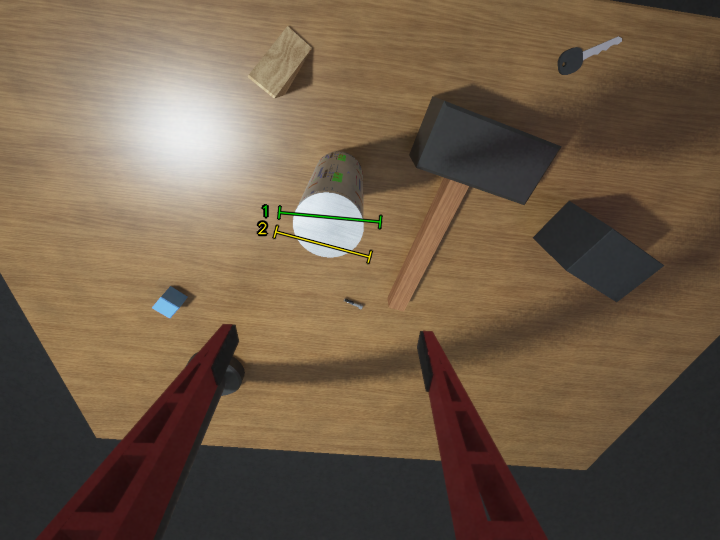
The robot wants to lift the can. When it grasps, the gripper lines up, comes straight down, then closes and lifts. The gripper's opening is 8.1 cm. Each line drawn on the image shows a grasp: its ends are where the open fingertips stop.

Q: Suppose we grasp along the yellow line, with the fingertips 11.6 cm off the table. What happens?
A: It slips out as the fingers close.
